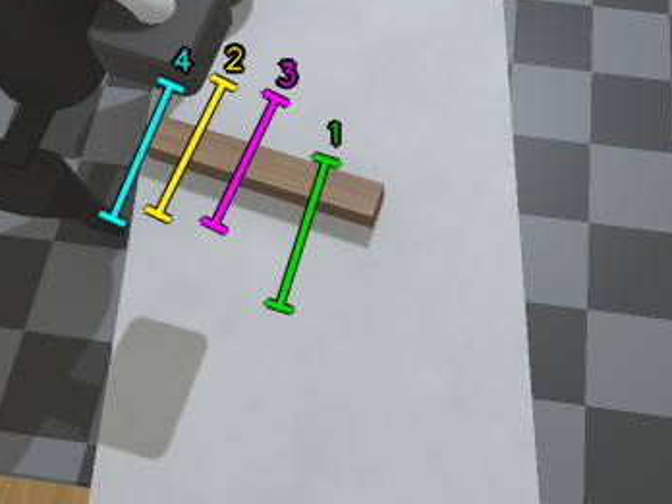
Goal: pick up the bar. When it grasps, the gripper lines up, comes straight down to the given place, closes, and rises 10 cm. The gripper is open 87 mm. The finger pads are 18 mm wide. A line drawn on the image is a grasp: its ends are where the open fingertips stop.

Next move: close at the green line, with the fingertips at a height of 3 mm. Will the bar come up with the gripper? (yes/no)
yes
